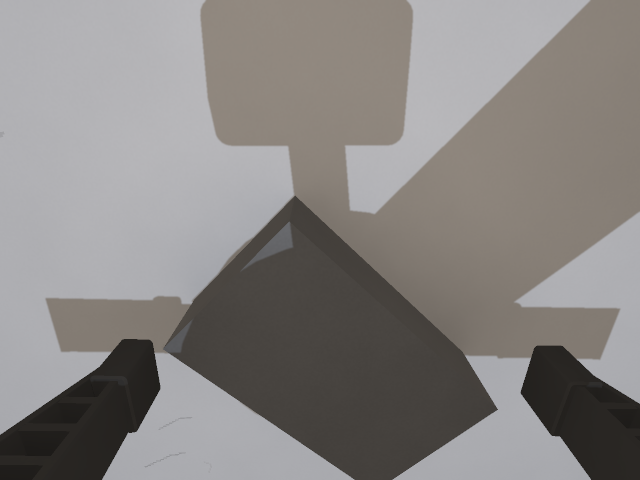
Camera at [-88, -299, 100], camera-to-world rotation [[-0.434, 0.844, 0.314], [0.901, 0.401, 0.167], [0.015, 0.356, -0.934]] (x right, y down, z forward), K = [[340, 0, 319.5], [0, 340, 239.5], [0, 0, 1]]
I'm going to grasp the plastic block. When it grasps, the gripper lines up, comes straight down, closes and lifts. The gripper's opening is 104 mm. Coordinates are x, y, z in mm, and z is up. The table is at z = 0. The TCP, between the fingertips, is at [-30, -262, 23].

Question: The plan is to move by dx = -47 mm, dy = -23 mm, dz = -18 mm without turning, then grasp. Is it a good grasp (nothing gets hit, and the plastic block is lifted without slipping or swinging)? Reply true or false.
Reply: false

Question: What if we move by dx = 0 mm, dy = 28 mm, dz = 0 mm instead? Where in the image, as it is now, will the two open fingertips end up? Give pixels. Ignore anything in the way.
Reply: [251, 397] and [600, 401]

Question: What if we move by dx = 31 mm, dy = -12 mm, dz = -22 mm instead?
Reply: [127, 373] and [412, 376]
